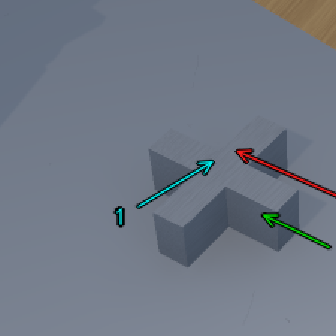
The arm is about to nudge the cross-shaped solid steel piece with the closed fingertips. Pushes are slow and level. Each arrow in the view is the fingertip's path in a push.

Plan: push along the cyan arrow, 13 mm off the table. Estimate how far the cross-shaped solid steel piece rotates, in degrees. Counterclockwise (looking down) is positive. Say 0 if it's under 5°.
-38
